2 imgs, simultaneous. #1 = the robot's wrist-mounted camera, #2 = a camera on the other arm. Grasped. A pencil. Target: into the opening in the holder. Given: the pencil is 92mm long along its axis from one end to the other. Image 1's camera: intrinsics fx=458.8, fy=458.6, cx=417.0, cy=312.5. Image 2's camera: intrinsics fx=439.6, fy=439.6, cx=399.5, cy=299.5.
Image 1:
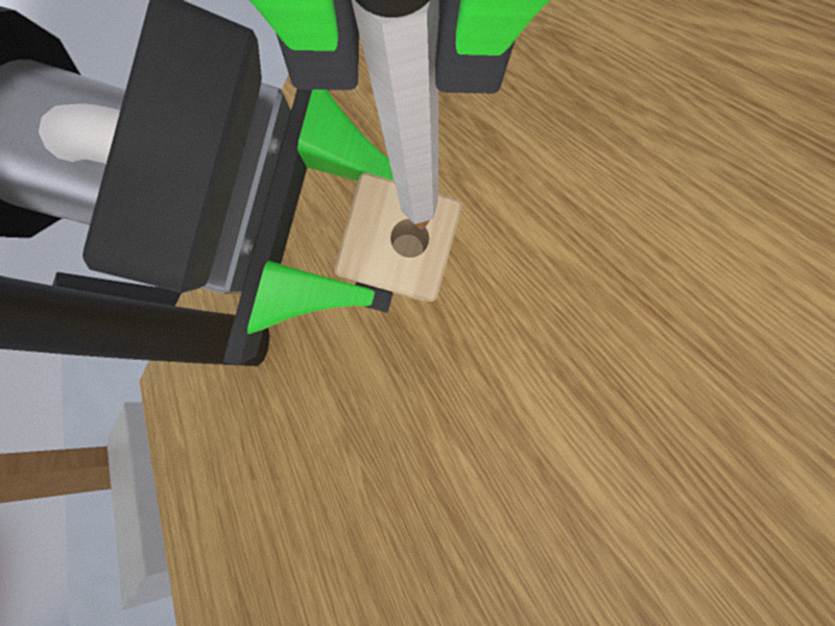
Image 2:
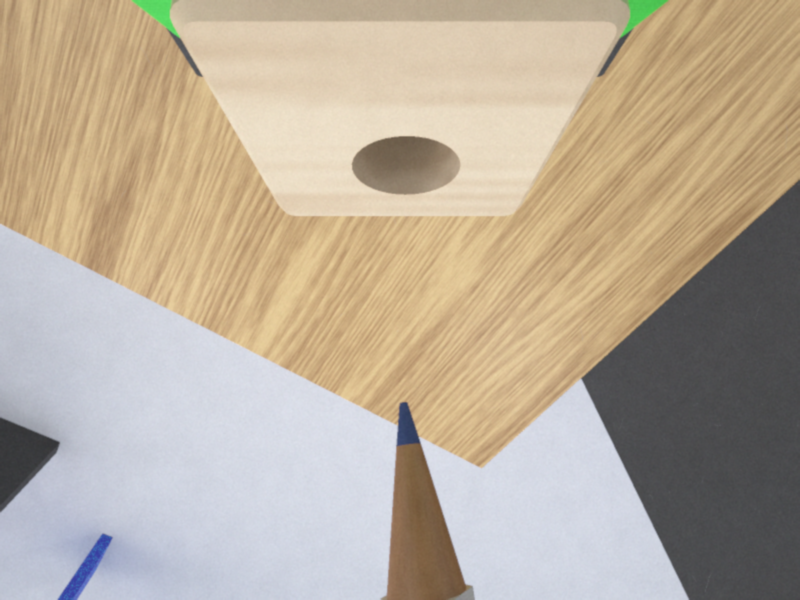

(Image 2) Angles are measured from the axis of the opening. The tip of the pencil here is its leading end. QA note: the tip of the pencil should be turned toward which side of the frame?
Right
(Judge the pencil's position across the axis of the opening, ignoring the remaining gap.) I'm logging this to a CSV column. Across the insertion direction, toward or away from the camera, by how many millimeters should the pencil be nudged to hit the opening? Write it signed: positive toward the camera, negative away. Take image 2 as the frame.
3
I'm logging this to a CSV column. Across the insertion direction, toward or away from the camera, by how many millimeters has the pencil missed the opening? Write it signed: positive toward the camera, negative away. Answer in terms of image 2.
-3
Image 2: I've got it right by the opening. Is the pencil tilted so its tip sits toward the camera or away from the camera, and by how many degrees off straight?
Tip away from the camera, 7°
